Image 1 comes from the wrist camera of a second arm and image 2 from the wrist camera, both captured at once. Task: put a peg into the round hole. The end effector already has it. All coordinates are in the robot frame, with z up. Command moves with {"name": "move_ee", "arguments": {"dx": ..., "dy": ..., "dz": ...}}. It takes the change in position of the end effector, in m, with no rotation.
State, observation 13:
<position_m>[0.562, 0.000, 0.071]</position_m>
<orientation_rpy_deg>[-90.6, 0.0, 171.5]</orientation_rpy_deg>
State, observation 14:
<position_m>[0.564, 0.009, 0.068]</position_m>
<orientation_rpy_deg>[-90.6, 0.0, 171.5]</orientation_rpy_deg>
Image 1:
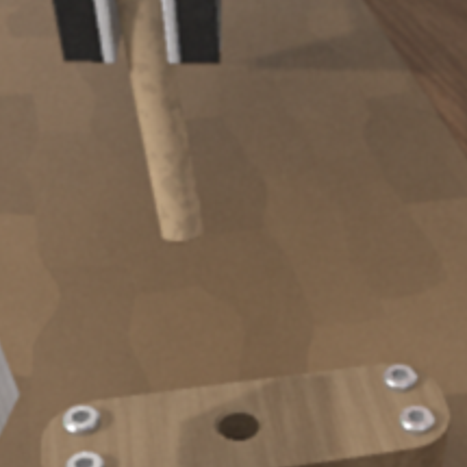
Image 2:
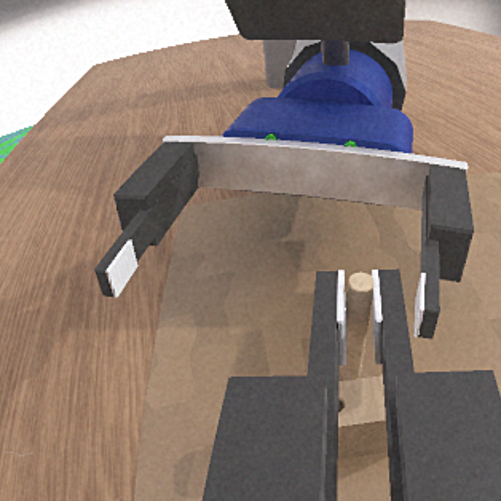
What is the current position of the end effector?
[0.564, 0.009, 0.068]
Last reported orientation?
[-90.6, 0.0, 171.5]
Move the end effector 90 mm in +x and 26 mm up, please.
{"name": "move_ee", "arguments": {"dx": 0.090, "dy": 0.000, "dz": 0.026}}
